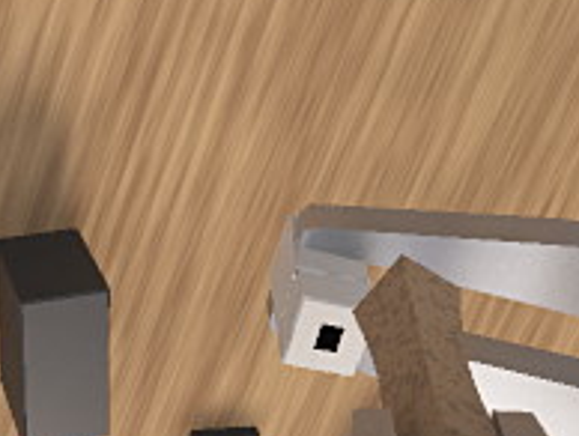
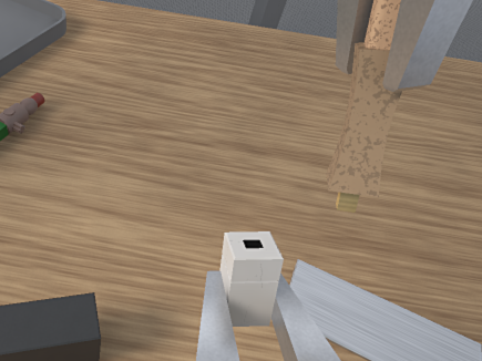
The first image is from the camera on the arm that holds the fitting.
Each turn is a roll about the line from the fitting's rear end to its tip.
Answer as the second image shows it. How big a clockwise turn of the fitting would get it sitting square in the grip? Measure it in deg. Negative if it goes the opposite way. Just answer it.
-32
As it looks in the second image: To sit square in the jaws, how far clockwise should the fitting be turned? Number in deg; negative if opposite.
-32
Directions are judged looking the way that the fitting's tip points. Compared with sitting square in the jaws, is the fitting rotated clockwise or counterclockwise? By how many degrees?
32° clockwise
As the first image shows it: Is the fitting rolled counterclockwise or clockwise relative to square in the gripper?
Clockwise
